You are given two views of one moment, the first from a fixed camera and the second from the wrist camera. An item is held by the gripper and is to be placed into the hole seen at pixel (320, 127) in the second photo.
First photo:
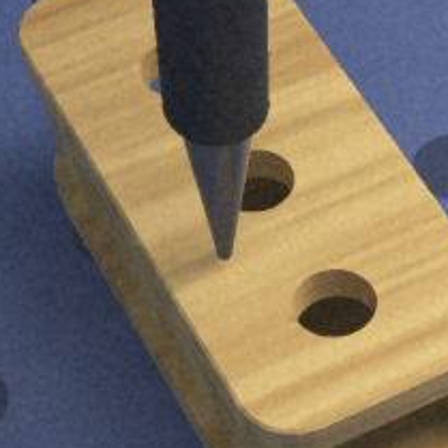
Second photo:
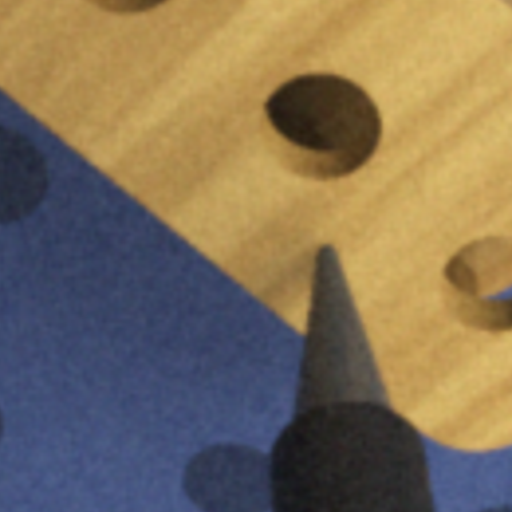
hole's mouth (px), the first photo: (253, 180)
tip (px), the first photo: (224, 254)
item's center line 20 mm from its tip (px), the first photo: (218, 140)
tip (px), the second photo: (327, 252)
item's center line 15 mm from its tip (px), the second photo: (338, 366)
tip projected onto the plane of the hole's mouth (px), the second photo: (327, 251)
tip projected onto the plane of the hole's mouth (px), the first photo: (225, 255)

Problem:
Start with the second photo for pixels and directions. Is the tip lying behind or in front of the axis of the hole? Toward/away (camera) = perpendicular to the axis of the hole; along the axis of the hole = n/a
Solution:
behind

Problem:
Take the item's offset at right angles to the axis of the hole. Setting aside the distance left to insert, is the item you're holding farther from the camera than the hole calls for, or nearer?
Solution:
Farther

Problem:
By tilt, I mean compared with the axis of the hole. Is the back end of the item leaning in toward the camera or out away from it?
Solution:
away

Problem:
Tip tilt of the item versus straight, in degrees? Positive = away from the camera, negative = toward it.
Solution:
-2°

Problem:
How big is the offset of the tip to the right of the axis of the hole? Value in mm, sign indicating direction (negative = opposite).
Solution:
1.2

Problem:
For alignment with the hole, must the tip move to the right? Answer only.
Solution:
no

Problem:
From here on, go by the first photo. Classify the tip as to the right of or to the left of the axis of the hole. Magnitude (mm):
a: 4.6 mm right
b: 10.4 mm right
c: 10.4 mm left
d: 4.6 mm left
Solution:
d

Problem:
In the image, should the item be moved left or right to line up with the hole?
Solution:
Right
